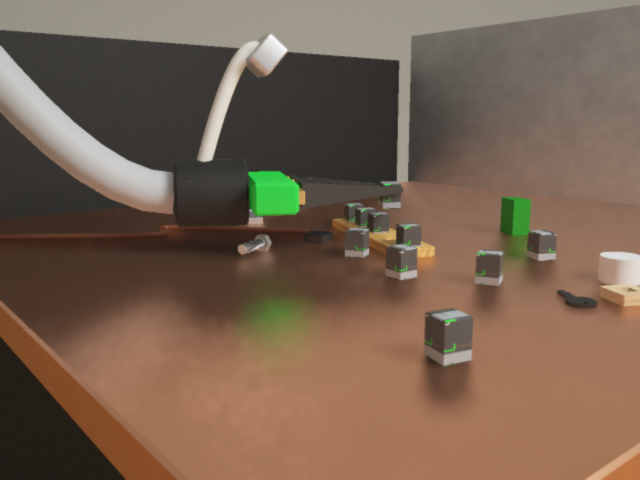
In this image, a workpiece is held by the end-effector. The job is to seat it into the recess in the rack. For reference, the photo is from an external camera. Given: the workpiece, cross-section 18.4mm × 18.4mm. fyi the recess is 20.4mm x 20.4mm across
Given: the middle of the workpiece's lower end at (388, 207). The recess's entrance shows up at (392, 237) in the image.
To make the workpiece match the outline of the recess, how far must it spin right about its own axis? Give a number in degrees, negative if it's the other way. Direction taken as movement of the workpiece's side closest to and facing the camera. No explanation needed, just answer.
6
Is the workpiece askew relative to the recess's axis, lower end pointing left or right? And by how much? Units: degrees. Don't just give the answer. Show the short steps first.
Lower end at (388, 207)
20 mm back along its center line: (389, 187)
If it were straight, that would be at (389, 187)
The difference has a component of 0.6 px right
At about 0.98 px/mm, that's 0.6 / 0.98 = 0.6 mm
Its rear end leans asin(0.6 / 20) = 2° that way, so its lower end points left
=> left, 2°
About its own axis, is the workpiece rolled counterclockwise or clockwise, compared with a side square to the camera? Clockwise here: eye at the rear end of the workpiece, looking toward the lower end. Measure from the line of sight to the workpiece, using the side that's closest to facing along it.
counterclockwise
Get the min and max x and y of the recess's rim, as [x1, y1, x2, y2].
[379, 235, 405, 240]
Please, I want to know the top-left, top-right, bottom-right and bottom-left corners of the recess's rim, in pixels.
(379, 236), (397, 235), (405, 238), (386, 240)
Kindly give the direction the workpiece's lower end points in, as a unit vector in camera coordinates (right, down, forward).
[-0.02, 0.96, 0.26]
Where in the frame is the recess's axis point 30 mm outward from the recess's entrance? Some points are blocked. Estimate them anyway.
(392, 208)
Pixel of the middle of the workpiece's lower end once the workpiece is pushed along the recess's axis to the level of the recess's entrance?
(388, 236)
